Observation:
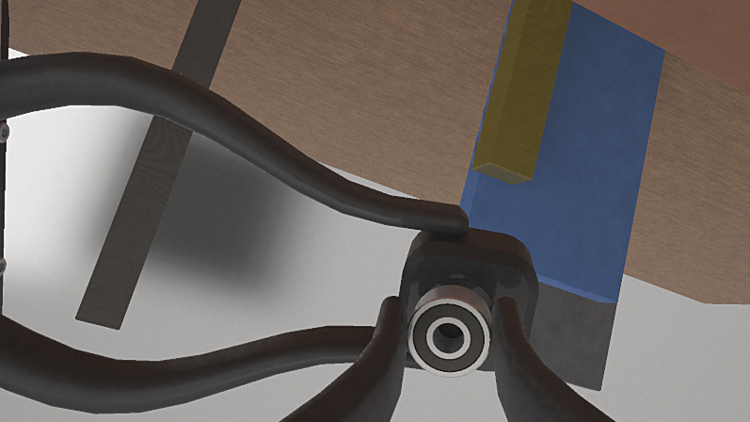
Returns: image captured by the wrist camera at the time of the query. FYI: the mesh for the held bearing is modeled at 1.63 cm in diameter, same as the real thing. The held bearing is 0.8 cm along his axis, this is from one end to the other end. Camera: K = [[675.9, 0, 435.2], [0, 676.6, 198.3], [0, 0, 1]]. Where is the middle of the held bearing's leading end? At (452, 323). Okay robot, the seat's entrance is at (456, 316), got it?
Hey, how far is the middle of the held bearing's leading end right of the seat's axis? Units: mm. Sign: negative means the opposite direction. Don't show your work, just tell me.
-0.8
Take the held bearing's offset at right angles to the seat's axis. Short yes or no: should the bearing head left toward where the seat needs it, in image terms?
No
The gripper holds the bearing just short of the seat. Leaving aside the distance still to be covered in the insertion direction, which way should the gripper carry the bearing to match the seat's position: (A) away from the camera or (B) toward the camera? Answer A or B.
A
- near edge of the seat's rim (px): (458, 279)
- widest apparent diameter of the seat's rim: 78 px
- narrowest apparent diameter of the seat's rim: 72 px
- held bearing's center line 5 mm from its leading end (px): (449, 332)
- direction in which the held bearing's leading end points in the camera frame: [0.12, -0.17, 0.98]
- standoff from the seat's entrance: 7.9 mm
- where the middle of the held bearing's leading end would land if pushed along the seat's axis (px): (453, 309)
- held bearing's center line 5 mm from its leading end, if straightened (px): (451, 333)
